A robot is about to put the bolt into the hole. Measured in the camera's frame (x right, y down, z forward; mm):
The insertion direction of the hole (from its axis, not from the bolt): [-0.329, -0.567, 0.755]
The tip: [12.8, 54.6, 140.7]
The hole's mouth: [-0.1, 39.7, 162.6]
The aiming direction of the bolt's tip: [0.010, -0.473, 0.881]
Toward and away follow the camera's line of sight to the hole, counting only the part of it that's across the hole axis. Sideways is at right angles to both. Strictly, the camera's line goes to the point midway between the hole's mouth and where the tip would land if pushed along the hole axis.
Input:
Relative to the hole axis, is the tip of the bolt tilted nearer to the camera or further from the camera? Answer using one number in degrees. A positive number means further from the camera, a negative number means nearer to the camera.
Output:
+14
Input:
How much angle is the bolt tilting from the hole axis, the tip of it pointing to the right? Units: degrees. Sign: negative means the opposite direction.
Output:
+16
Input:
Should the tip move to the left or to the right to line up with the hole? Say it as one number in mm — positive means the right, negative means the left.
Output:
-3.7
